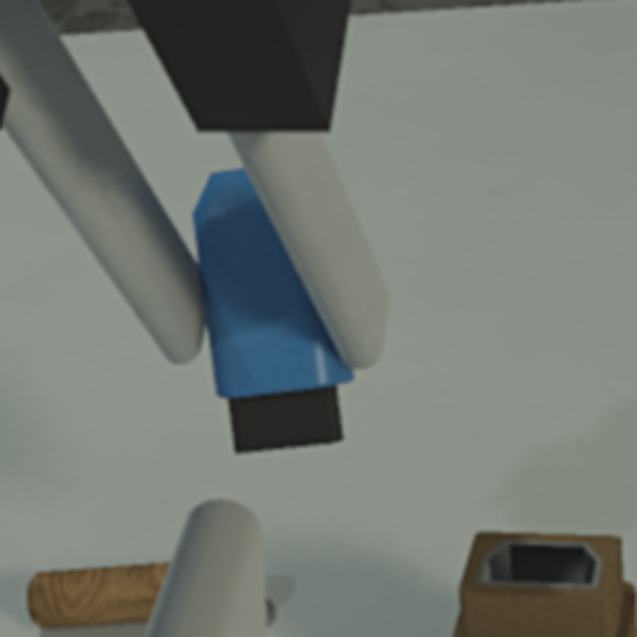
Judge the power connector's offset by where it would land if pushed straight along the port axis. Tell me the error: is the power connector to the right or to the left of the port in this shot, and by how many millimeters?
To the left, 38 millimeters

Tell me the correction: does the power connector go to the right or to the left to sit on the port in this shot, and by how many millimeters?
To the right, 38 millimeters

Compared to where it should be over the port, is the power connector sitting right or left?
left

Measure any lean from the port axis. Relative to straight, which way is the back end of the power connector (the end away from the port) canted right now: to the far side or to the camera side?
Far side

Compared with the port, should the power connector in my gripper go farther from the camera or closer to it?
It should go closer to the camera.

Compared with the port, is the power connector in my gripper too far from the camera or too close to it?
It's too far from the camera.
